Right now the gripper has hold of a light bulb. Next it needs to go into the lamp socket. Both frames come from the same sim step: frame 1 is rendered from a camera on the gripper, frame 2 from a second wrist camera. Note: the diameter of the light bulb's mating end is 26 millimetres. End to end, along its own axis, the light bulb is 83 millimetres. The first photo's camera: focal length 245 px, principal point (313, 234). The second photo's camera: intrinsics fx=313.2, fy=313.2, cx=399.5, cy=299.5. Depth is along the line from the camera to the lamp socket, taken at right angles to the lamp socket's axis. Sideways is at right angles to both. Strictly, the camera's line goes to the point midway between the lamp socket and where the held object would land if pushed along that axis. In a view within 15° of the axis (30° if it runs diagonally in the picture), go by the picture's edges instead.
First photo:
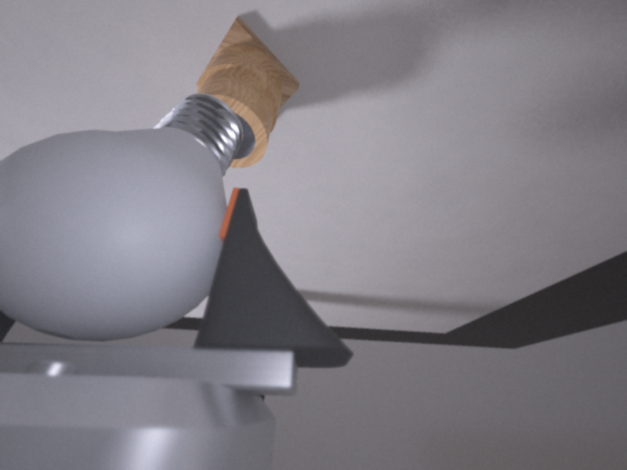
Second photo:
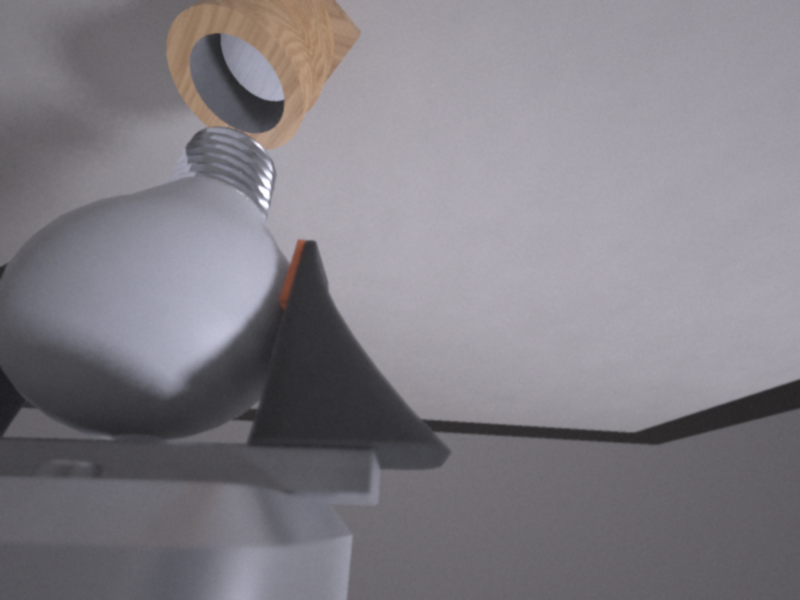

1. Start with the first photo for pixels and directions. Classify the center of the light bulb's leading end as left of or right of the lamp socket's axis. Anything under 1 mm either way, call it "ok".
left
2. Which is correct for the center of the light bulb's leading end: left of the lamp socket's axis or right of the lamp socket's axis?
left
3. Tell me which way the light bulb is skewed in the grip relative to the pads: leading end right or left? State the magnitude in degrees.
6° right
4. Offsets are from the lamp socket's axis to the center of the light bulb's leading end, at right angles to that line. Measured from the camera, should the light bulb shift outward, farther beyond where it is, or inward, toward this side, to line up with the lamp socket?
Outward
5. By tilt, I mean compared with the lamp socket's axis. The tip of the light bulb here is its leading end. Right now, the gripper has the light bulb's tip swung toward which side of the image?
Right
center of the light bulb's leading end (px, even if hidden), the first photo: (213, 125)
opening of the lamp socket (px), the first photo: (227, 136)
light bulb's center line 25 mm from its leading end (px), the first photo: (185, 162)
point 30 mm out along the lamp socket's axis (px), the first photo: (211, 176)
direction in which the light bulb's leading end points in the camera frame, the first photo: [0.14, -0.78, 0.61]
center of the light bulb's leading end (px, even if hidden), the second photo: (234, 164)
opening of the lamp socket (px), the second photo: (239, 89)
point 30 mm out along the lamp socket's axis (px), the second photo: (201, 137)
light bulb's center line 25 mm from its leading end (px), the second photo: (216, 216)
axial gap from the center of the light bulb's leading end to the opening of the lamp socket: 17 mm
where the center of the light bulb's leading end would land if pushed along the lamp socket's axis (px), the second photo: (250, 138)
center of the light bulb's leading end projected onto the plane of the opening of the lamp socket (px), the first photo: (223, 104)
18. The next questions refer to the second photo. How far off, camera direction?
12 mm too far from the camera.
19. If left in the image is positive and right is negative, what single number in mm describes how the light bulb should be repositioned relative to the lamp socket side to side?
+10 mm
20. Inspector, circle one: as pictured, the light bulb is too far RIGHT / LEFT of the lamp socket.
Right
